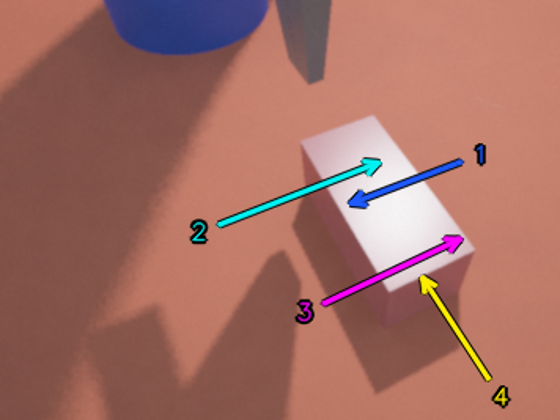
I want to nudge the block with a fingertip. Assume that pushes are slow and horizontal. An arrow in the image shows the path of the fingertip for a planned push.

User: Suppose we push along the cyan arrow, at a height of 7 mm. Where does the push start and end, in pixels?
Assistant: From (219, 224) to (378, 162)

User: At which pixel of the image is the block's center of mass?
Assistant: (378, 214)

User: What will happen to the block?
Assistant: It slides, and turns clockwise by about 45° (seen from above).
